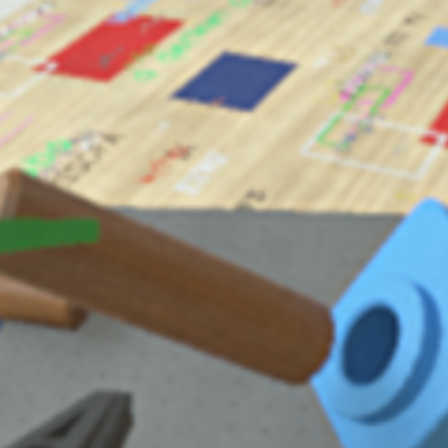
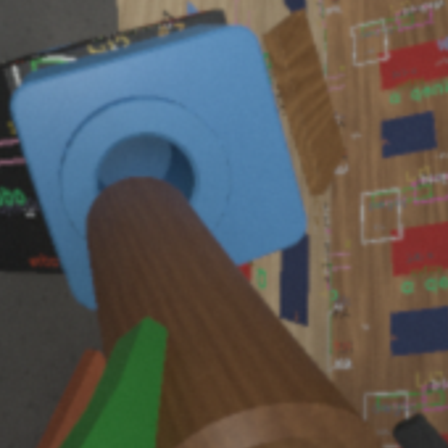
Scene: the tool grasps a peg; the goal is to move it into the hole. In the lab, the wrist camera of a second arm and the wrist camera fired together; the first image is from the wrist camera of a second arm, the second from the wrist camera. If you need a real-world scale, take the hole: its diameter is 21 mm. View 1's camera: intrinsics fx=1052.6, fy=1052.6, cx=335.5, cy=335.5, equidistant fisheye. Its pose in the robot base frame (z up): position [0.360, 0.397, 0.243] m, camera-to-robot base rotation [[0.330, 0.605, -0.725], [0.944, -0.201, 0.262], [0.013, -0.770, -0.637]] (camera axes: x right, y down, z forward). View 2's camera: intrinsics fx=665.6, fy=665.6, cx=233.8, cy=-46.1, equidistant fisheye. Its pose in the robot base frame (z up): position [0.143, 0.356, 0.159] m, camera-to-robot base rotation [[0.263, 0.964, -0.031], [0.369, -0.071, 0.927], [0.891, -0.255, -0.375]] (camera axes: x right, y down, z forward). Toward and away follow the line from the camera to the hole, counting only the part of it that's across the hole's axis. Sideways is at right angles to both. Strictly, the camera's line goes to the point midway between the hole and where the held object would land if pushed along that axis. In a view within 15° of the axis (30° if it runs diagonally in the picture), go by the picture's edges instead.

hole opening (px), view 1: [367, 343]
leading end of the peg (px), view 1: [311, 346]
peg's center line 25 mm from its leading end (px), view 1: [225, 311]
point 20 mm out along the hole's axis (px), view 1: [304, 316]
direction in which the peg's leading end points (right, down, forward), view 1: [0.74, 0.31, 0.60]
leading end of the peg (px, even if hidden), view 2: [139, 225]
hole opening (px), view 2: [147, 184]
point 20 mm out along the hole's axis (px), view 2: [161, 209]
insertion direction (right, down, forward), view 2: [-0.25, 0.10, 0.96]
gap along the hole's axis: 15.4 mm
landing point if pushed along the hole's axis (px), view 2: [130, 204]
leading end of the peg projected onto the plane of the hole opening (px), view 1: [360, 366]
